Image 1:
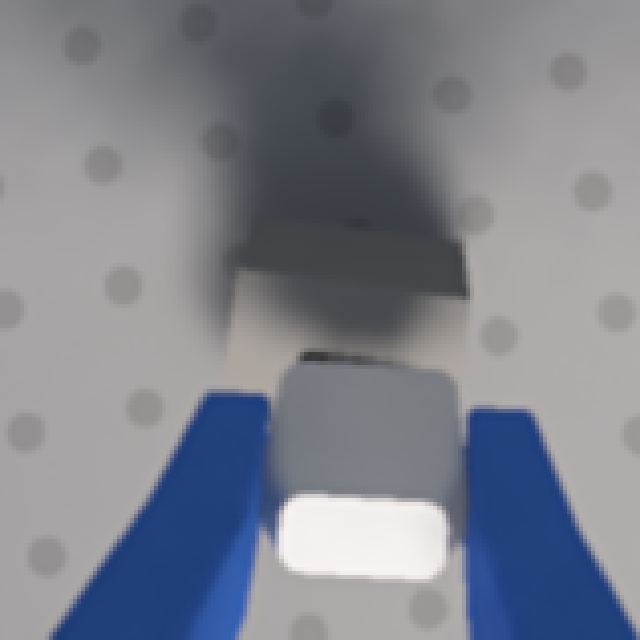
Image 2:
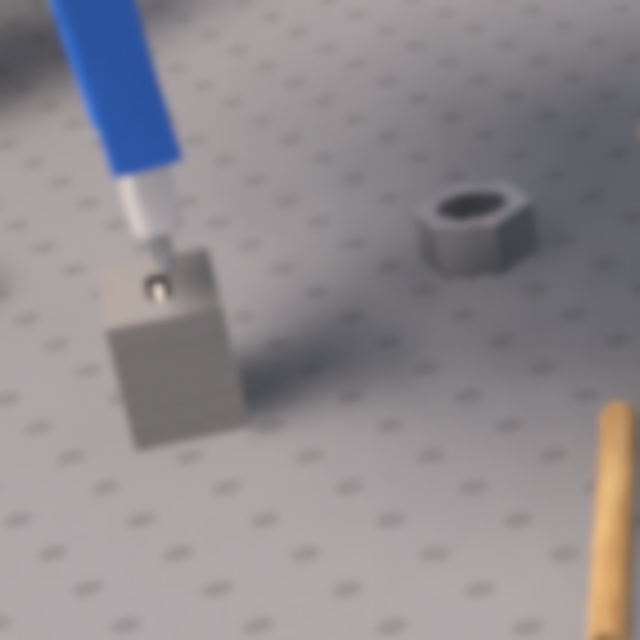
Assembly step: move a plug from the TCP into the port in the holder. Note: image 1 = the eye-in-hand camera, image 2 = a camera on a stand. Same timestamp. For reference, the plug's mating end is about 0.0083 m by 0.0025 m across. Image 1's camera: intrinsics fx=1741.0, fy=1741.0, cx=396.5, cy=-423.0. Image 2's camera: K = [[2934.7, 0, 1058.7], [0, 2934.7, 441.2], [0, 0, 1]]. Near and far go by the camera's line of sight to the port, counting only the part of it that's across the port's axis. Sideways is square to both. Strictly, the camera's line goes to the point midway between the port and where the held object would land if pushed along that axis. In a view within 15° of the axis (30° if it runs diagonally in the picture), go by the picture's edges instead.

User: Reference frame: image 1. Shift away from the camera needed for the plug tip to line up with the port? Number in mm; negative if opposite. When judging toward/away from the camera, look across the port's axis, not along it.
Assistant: 1.6
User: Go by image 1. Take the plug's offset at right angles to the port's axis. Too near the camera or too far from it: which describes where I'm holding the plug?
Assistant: Too near the camera.
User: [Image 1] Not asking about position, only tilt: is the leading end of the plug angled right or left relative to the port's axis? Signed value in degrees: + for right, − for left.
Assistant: -0.3
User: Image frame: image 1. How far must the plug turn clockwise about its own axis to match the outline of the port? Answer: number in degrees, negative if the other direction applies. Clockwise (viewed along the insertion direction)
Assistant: 3.9
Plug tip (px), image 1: (368, 373)
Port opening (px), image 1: (343, 373)
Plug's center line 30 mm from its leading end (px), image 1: (363, 521)
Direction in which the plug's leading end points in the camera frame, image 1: [0.00, 0.10, 0.99]
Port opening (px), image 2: (157, 287)
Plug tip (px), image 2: (164, 263)
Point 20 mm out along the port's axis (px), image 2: (126, 155)
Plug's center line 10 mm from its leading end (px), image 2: (149, 197)
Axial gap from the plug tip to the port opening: 4.2 mm
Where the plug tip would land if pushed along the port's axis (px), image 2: (171, 291)
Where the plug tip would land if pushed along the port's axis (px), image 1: (369, 357)
